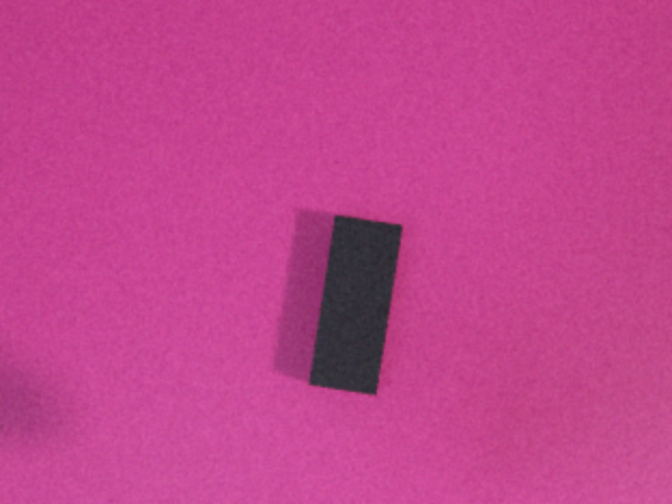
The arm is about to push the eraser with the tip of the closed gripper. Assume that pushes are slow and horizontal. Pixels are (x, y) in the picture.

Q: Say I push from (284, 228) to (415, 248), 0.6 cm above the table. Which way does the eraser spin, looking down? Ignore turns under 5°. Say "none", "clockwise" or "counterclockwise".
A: clockwise
